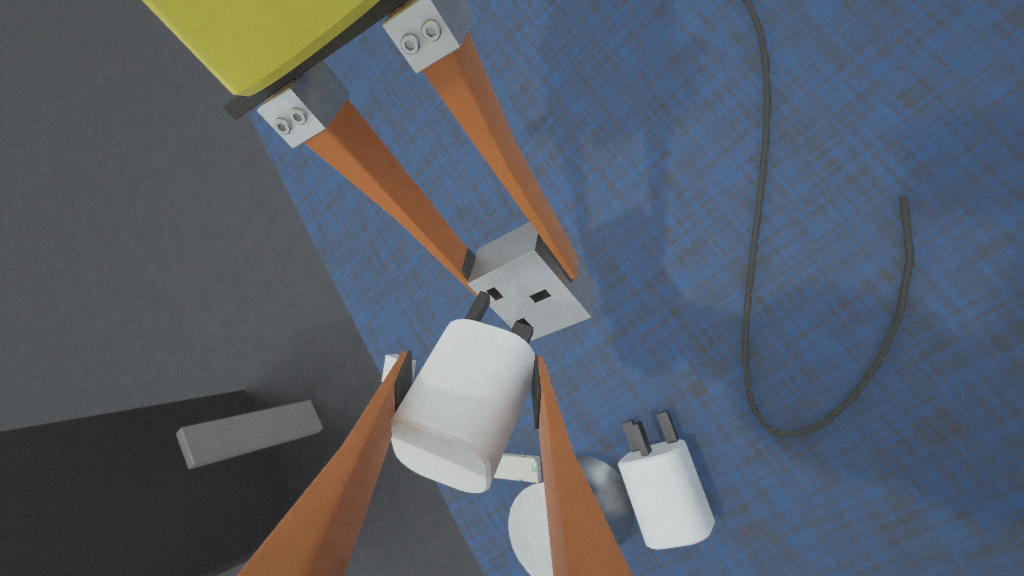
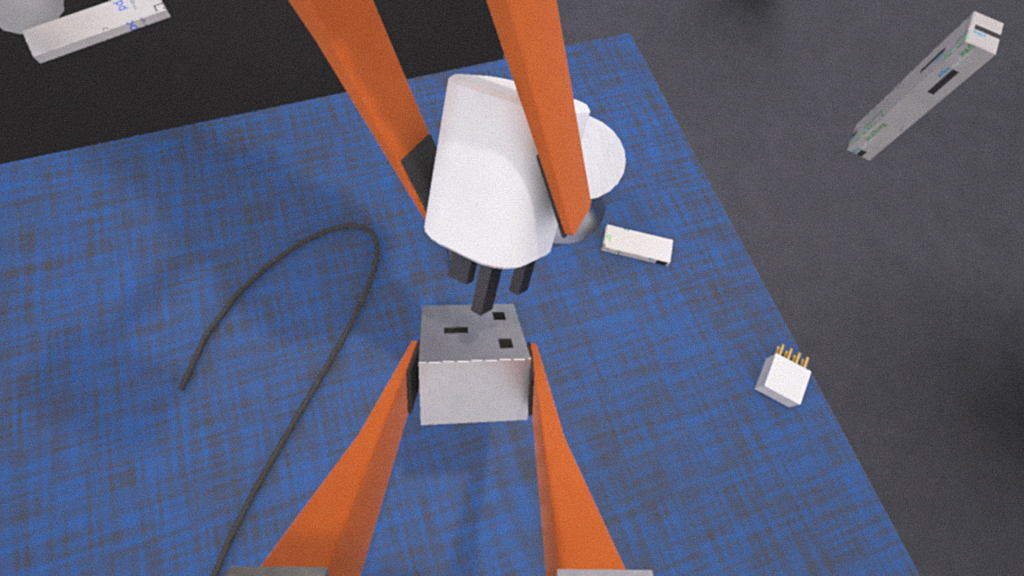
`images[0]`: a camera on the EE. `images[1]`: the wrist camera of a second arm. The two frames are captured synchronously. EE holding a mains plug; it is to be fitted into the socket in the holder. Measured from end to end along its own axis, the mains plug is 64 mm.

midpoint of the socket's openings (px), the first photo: (526, 302)
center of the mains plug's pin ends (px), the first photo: (507, 321)
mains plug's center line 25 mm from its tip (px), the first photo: (483, 368)
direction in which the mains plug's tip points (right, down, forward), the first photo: [0.34, -0.66, 0.67]
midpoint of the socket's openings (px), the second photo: (476, 329)
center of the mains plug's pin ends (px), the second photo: (477, 288)
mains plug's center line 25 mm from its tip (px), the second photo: (493, 219)
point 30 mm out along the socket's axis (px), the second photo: (477, 252)
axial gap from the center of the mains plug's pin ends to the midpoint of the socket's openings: 20 mm
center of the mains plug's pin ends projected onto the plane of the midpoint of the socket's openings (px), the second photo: (477, 342)
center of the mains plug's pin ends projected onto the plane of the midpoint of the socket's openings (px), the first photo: (514, 287)

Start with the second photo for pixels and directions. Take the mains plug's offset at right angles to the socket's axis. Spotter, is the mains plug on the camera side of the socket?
Yes

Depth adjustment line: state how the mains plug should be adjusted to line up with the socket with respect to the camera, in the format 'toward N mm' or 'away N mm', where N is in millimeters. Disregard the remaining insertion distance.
away 10 mm

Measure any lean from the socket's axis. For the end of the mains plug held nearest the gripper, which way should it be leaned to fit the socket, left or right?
left

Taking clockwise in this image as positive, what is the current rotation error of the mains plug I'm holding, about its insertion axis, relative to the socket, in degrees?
+40°

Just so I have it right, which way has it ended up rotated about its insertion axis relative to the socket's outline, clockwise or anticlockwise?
Clockwise

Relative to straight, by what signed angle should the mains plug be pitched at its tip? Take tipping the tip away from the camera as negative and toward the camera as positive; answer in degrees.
+5°
